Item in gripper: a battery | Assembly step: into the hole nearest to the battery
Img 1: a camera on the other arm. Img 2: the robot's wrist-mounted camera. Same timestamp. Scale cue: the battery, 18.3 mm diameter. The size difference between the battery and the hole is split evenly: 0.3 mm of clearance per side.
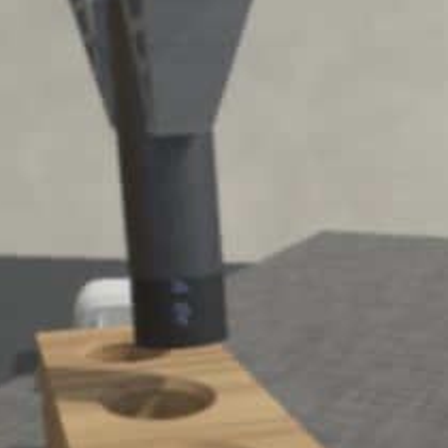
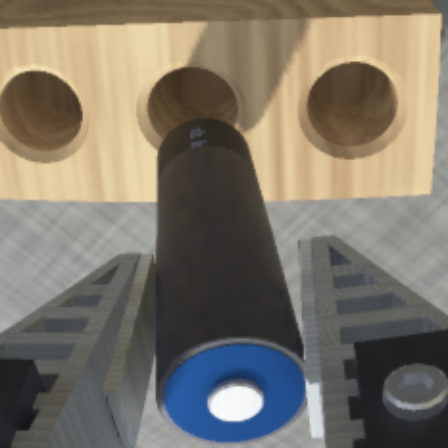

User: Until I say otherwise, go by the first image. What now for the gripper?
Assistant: Tilt the battery's back end 3° right and 8° closer to the camera, pivoting on its tip. Shift the battery 5.0 mm left and 4.2 mm closer to the camera. Then guide it straight in.
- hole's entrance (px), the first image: [157, 397]
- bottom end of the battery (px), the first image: [181, 341]
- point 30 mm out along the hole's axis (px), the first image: [151, 244]
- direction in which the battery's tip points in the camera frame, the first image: [0.10, 0.99, 0.14]
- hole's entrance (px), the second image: [191, 113]
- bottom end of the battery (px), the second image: [203, 160]
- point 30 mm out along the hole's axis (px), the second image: [173, 184]
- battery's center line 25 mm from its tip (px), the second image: [212, 225]
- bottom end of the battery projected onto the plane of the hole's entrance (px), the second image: [207, 139]
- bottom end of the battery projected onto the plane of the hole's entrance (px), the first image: [182, 388]
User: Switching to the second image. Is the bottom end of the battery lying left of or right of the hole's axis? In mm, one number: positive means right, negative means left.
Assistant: 4.4
